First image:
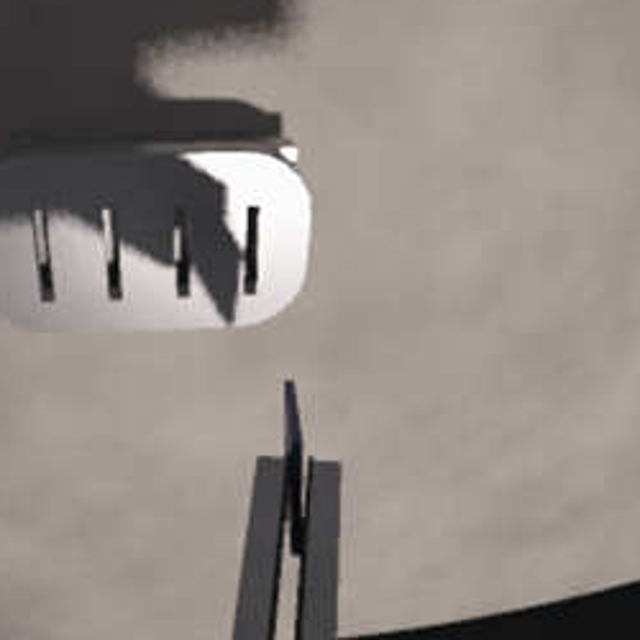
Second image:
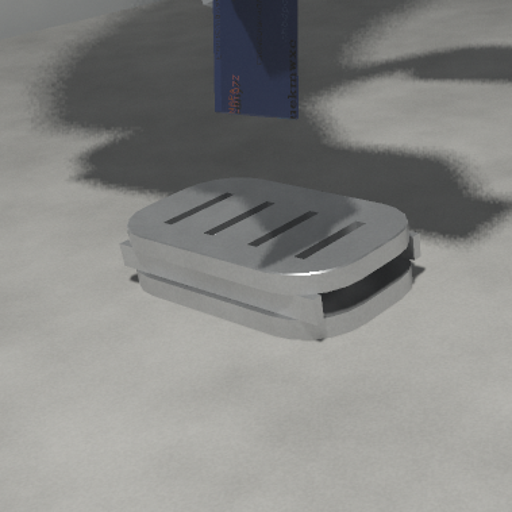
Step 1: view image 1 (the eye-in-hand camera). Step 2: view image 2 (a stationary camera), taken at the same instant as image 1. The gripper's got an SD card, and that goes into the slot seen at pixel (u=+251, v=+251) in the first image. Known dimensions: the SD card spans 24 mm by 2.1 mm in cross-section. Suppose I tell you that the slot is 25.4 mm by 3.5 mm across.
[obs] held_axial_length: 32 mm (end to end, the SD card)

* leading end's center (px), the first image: [288, 430]
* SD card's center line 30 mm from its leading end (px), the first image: [296, 497]
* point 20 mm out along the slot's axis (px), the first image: [264, 298]
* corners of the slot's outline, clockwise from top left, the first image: [245, 205], [260, 204], [257, 294], [243, 295]
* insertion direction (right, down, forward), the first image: [-0.22, -0.37, 0.90]
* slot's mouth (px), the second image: [330, 239]
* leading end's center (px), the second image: [258, 116]
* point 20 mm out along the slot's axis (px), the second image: [322, 166]
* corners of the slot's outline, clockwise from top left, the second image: [293, 256], [355, 221], [366, 223], [304, 259]
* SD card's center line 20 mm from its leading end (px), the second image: [257, 23]
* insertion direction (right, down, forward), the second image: [0.09, 0.87, 0.48]
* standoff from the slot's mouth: 39.5 mm
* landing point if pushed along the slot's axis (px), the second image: [281, 274]
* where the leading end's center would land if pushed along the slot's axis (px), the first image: [260, 324]

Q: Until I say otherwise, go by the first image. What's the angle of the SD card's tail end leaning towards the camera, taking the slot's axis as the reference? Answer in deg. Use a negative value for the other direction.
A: 21

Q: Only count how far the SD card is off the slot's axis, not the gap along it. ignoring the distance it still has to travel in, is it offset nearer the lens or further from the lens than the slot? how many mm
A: further from the lens, 22.1 mm

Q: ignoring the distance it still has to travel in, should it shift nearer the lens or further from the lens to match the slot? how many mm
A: nearer the lens, 22.1 mm

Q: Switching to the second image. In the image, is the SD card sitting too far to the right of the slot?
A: No

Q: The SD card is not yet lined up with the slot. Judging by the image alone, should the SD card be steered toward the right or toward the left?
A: Toward the right
